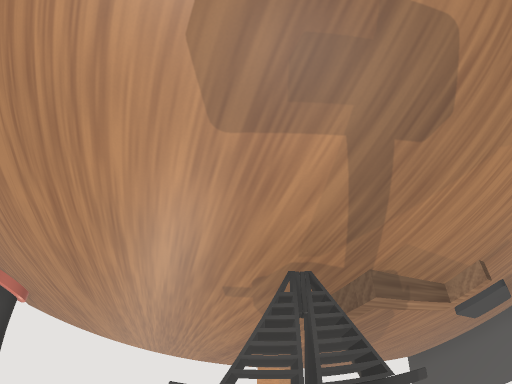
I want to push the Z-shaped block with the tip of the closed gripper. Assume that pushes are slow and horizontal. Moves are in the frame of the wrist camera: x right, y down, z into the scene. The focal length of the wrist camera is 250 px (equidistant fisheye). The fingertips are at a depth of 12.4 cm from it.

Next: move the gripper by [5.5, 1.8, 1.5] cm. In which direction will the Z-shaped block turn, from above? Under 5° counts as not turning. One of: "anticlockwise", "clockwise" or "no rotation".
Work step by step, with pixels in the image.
The push goes from [298, 274] to [376, 287].
In the image, it goes mostly right.
The center of mass is at [415, 294].
The push's line passes through the center of mass.
Pushing right, through the center of mass, slides it with almost no turn.
Answer: no rotation

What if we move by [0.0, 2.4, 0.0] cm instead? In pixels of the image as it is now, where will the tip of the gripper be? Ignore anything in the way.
[296, 315]

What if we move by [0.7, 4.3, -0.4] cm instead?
[308, 346]
